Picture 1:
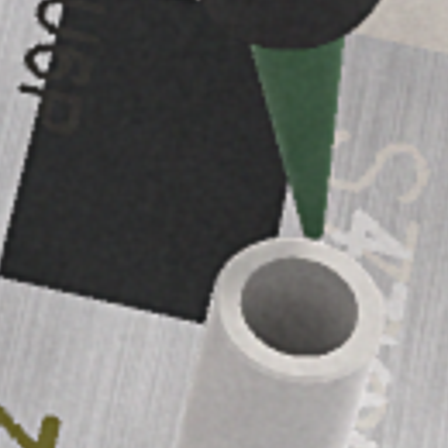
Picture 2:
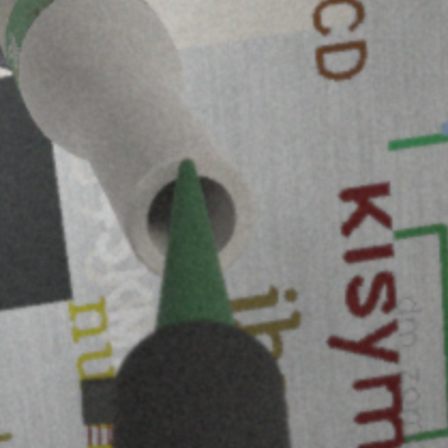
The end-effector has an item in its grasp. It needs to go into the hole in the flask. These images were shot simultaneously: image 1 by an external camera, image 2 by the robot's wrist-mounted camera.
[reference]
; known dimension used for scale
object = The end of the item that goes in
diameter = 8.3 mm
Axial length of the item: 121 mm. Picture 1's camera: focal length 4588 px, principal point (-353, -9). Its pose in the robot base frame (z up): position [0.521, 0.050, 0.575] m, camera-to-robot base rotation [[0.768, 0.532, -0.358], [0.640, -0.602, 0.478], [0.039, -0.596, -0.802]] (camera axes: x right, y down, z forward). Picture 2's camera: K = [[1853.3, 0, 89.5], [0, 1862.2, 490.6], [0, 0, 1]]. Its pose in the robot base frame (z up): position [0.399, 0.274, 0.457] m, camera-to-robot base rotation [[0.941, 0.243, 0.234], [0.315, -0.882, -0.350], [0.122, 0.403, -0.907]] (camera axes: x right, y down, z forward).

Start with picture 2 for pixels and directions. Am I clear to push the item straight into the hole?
Not yet. Swing the item's tail end 8 degrees right and 11 degrees up in the image, pivoting on its tip. Shift the item 0.9 mm right and 5.9 mm down in the image. Then slide it straight in.
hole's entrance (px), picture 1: (299, 307)
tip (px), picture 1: (313, 230)
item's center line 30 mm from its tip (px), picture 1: (298, 47)
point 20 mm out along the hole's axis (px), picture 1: (341, 159)
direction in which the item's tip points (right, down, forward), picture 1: [0.16, 0.48, 0.86]
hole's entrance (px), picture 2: (191, 220)
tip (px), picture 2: (186, 166)
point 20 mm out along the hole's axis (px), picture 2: (229, 280)
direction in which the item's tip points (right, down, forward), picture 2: [0.02, -0.57, 0.82]
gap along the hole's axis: 1.8 mm
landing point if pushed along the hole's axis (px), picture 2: (183, 161)
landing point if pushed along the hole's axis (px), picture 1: (309, 243)
